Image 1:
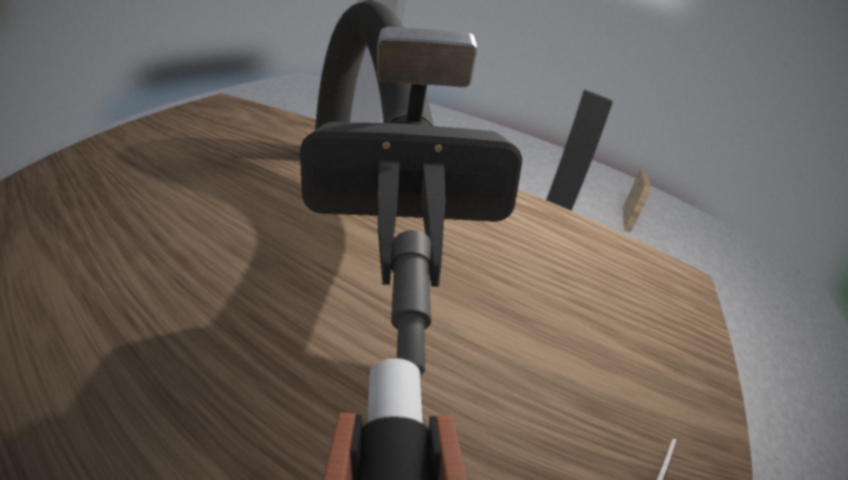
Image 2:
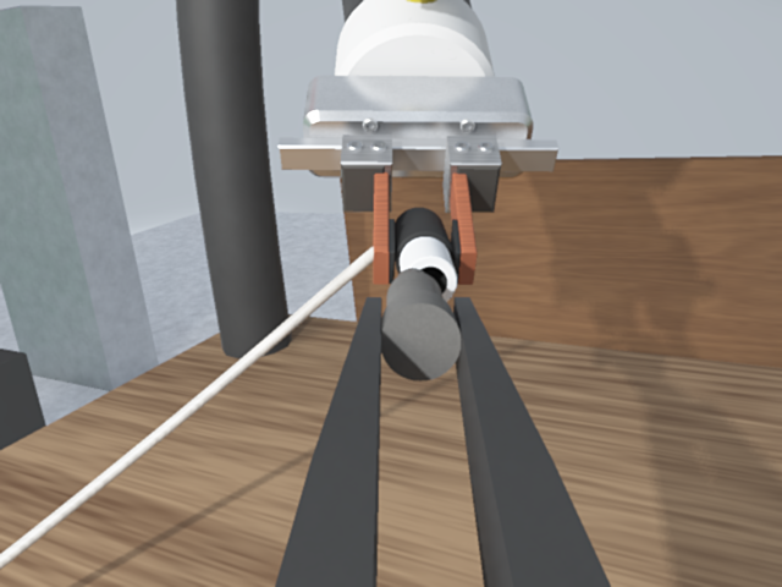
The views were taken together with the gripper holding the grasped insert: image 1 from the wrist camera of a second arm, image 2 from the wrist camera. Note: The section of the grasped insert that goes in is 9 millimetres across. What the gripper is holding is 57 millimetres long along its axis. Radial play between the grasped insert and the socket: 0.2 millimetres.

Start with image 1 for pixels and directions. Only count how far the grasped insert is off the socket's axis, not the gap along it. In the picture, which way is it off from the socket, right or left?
right

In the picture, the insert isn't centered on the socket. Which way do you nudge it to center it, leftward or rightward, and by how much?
Leftward, 4.9 mm

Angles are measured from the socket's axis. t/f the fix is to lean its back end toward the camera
false

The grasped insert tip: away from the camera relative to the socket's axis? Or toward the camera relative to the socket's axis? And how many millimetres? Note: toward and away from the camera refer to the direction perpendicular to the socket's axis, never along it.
0.1 mm away
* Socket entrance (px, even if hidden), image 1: (394, 372)
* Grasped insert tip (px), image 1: (410, 370)
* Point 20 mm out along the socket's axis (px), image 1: (394, 324)
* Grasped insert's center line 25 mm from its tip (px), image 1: (411, 306)
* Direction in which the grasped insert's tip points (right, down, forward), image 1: [0.02, 0.67, -0.75]
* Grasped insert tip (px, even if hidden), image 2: (412, 283)
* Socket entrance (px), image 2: (430, 282)
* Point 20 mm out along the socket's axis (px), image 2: (436, 310)
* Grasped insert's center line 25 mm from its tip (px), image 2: (415, 304)
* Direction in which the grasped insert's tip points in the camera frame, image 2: [0.00, -0.22, 0.98]
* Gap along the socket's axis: 0.7 mm
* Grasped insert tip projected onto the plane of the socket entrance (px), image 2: (412, 282)
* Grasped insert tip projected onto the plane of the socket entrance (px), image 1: (411, 372)

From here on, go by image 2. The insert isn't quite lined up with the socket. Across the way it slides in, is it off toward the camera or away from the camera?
toward

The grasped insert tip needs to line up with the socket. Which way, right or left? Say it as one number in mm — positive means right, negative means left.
4.8

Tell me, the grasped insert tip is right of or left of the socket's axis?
Left
